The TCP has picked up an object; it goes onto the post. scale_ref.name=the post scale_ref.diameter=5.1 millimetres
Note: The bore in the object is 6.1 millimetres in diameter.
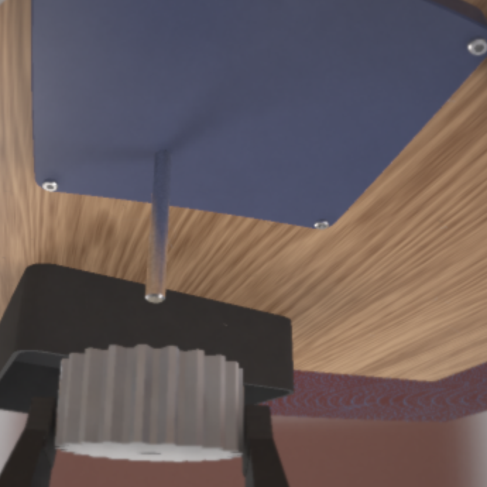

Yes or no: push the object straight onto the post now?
Yes. It's lined up and straight, so push it straight on.
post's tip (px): [155, 299]
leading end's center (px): [151, 371]
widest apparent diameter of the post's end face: 15 px
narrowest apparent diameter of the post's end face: 6 px
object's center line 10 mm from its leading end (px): [150, 412]
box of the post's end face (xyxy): [147, 296, 162, 302]
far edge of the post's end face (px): [155, 302]
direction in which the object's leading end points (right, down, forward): [0.03, -0.94, 0.35]
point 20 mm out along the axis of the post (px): [151, 376]
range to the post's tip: 13.2 cm
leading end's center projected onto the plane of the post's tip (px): [155, 300]
